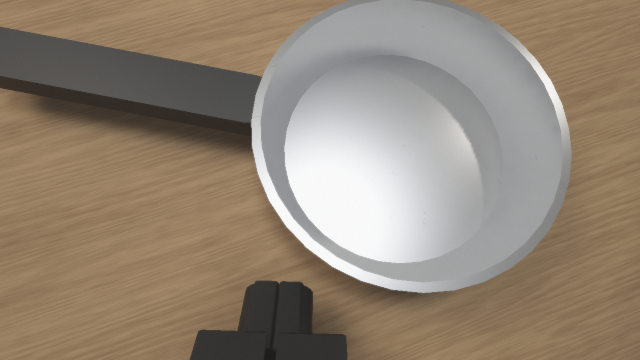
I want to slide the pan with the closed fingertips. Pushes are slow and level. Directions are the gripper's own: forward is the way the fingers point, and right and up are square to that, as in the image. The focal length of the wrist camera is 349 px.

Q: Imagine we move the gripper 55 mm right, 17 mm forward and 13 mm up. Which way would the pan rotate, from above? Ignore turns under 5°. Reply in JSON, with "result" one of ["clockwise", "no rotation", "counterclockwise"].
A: {"result": "counterclockwise"}

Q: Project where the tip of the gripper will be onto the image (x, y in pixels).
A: [413, 250]

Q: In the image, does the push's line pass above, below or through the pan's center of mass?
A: Below it

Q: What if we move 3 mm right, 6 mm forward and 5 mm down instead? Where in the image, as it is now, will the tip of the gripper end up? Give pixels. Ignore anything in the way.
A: [288, 293]
